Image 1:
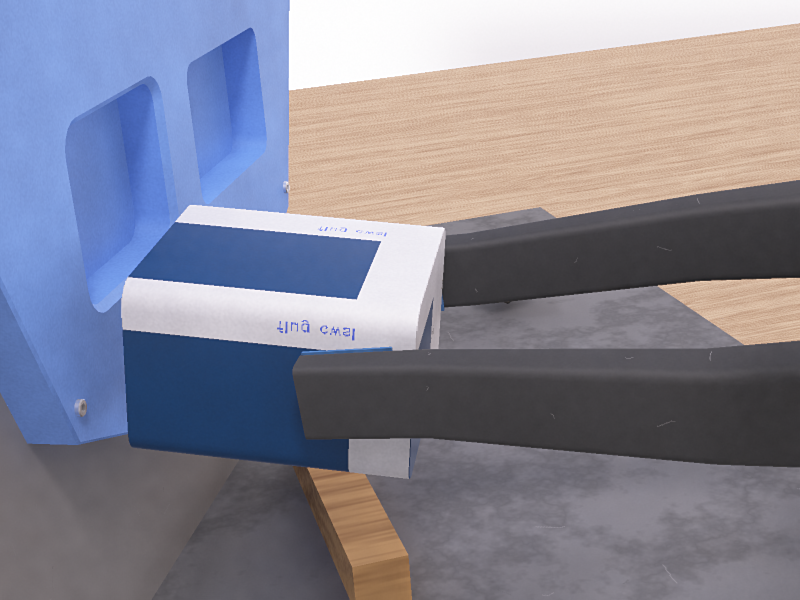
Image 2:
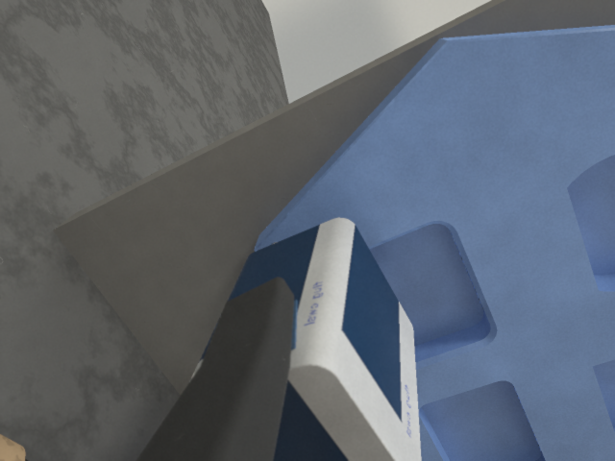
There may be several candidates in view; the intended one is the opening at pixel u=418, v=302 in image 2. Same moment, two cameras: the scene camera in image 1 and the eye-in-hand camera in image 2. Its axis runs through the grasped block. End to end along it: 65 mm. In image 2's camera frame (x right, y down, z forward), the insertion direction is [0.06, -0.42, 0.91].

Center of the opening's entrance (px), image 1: (128, 189)
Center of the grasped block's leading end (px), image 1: (163, 320)
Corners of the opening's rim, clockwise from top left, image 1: (65, 132), (156, 79), (179, 235), (96, 312)
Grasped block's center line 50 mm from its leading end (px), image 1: (364, 341)
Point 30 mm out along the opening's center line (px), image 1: (239, 187)
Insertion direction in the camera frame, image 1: [-0.98, 0.00, 0.20]
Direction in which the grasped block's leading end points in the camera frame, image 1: [-0.99, -0.10, 0.11]
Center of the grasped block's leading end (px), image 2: (330, 297)
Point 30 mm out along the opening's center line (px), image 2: (430, 351)
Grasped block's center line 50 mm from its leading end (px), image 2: (311, 409)
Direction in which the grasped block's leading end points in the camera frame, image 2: [0.15, -0.50, 0.85]
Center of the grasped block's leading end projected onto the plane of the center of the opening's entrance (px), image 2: (331, 275)
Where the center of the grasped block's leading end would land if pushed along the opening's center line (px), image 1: (103, 320)

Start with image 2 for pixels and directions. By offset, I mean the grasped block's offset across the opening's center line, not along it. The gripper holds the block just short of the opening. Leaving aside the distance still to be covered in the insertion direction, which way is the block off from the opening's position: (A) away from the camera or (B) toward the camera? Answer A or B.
B

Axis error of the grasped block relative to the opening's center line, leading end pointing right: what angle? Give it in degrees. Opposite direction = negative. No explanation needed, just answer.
6

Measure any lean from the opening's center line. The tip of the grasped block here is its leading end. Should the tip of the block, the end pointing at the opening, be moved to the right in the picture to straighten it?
No

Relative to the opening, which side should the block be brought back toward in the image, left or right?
Right

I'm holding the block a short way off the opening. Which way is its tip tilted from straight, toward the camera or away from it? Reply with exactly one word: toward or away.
toward

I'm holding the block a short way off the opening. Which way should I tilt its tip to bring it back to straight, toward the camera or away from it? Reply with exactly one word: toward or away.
away

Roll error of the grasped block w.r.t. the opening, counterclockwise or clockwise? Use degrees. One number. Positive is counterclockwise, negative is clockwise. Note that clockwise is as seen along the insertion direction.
2

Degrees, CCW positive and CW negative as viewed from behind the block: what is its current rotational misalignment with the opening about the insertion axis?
2°
